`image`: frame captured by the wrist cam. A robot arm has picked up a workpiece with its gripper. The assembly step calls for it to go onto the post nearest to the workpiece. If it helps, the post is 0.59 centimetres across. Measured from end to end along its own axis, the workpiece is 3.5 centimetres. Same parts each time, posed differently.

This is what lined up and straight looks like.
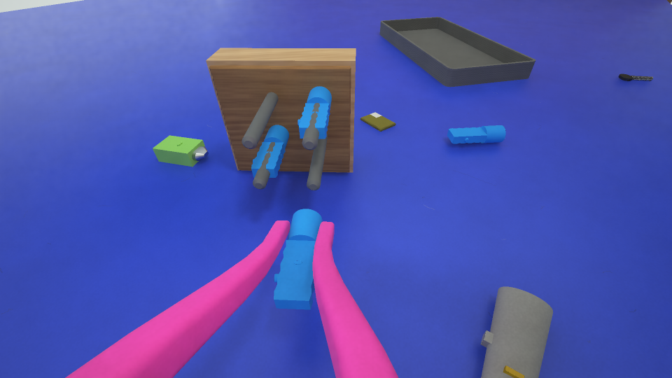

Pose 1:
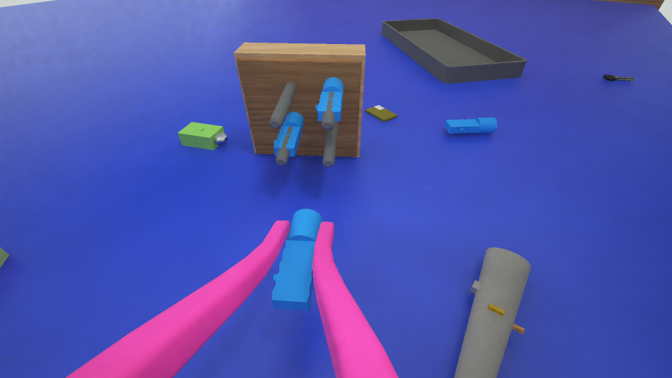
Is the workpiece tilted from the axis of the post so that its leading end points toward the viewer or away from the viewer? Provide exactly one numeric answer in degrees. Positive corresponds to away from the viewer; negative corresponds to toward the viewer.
-1

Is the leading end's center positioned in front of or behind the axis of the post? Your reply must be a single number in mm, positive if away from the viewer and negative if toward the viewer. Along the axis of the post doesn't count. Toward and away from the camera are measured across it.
-3.5

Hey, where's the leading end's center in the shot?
(307, 218)

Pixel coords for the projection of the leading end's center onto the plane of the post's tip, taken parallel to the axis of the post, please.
(318, 156)
